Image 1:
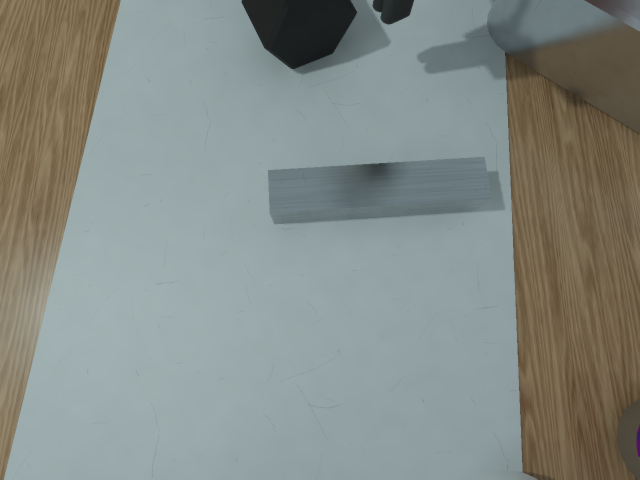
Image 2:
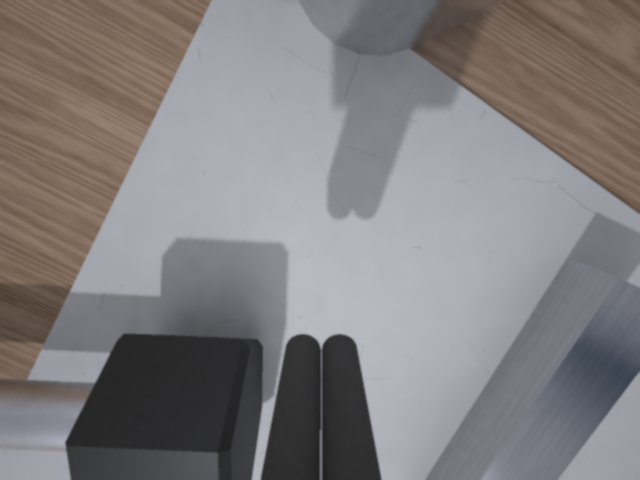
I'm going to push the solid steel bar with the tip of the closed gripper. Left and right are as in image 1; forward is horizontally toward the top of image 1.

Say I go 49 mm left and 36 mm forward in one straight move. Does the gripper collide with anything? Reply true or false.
true
